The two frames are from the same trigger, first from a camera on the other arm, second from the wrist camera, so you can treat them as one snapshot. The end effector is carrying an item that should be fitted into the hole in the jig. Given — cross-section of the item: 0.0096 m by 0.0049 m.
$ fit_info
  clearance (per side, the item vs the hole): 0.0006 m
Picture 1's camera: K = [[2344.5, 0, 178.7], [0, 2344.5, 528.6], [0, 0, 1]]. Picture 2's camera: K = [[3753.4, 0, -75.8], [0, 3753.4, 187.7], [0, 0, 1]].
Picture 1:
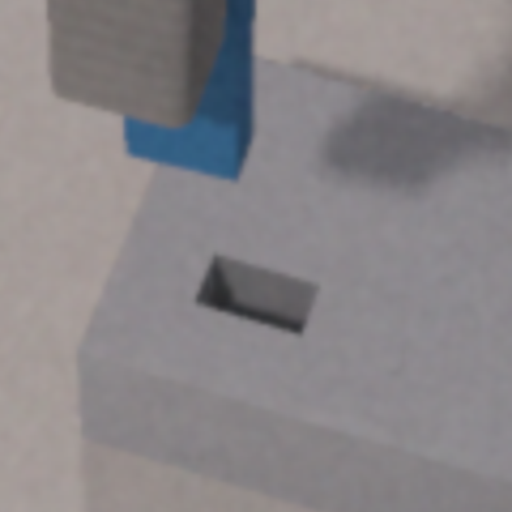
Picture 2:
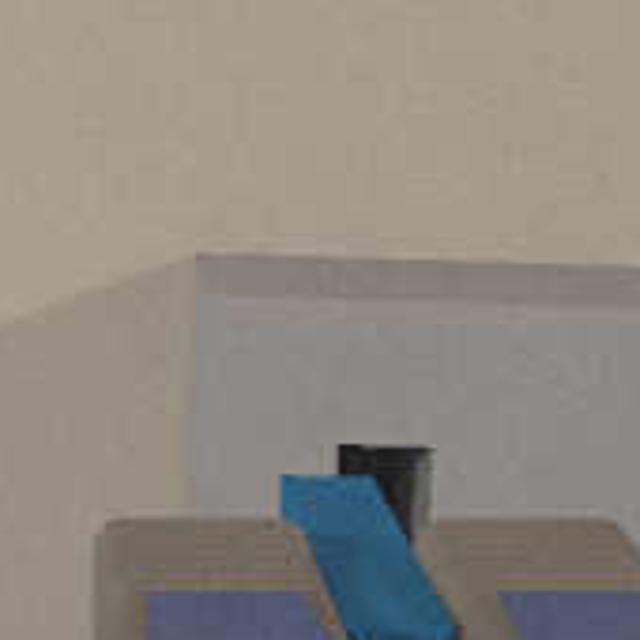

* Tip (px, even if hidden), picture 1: [190, 150]
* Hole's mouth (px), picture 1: [257, 294]
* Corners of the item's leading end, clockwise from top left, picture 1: [148, 121], [244, 144], [232, 178], [135, 155]
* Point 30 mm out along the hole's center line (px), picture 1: [273, 101]
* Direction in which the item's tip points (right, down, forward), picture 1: [0.02, 0.45, 0.89]
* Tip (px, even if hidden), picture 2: [324, 560]
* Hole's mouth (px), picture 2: [381, 530]
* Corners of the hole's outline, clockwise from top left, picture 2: [337, 444], [433, 447], [424, 615], [329, 612]
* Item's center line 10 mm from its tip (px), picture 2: [341, 599]
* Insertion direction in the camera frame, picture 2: [0.00, -0.14, 0.99]
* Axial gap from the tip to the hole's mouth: 0.0296 m
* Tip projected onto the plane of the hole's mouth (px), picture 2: [275, 447]
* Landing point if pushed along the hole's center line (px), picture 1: [184, 336]

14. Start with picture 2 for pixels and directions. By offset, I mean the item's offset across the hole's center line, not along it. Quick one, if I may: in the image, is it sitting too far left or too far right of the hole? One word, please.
left

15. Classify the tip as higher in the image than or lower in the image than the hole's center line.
Higher
